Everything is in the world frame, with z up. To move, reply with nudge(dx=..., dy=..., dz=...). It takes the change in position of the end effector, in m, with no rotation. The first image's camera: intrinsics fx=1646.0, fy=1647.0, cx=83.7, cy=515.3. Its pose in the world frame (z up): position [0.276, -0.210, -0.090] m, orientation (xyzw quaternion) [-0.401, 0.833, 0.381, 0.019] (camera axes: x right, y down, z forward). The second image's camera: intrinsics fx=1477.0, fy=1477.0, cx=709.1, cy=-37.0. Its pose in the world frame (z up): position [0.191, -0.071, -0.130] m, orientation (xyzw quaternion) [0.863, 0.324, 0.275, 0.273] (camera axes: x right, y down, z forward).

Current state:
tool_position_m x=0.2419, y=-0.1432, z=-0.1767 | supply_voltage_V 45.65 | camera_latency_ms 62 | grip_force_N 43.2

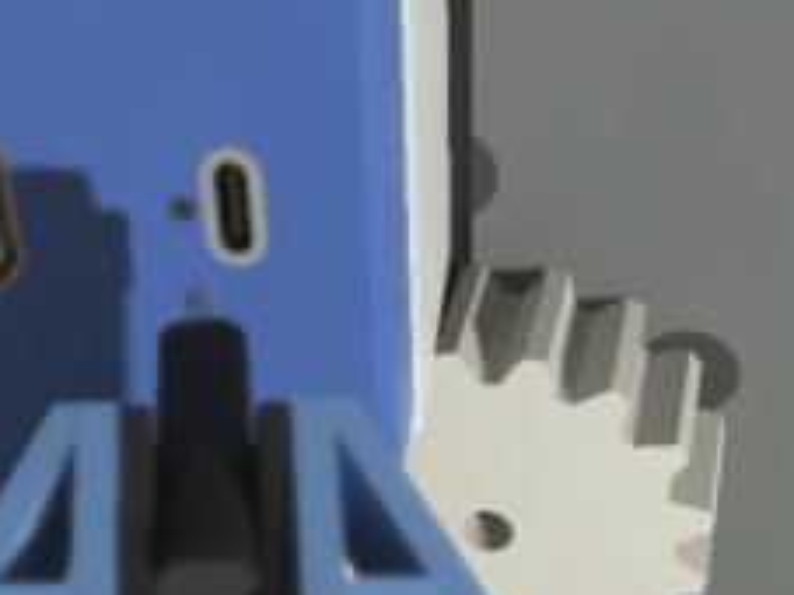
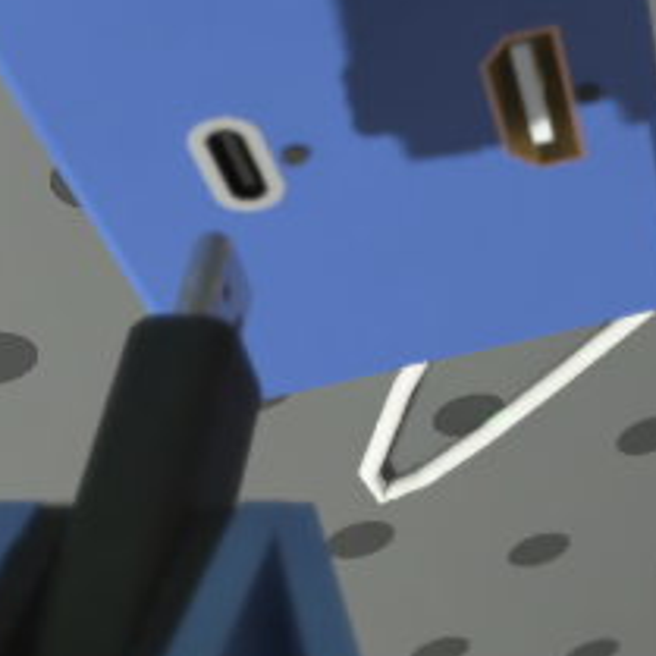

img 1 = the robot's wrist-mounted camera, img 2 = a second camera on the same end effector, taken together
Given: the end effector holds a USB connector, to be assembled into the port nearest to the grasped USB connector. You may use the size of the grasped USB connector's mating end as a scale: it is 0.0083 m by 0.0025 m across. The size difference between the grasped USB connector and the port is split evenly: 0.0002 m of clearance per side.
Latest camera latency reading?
62 ms
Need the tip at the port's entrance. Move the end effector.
nudge(dx=0.0035, dy=-0.0020, dz=-0.0122)
